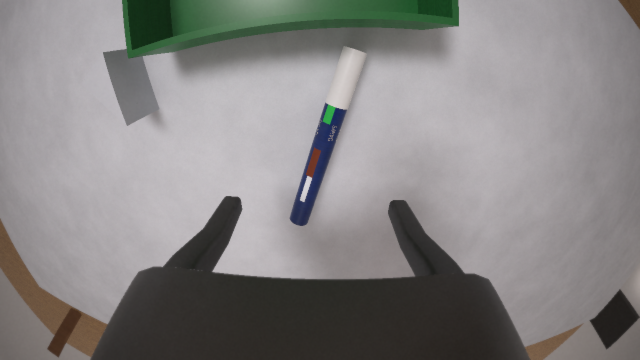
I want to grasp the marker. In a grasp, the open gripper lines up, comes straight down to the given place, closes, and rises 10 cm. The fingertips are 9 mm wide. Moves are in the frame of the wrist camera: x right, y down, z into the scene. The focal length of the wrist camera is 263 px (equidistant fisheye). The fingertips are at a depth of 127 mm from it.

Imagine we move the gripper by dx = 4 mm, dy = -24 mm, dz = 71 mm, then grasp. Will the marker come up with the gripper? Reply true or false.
false

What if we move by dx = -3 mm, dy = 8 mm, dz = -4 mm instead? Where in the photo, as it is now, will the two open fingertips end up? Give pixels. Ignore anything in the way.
[233, 221] and [383, 225]

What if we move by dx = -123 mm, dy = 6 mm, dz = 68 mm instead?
[137, 200] and [208, 205]

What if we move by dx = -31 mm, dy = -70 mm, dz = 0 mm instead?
[193, 75] and [325, 70]

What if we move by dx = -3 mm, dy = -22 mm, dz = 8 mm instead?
[240, 160] and [379, 164]

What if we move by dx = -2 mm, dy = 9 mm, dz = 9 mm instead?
[244, 220] and [380, 223]

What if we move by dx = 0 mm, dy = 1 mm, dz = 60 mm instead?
[266, 198] and [367, 200]

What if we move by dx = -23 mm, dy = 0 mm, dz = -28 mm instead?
[173, 209] and [350, 216]

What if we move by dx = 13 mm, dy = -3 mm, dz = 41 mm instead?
[279, 195] and [391, 197]
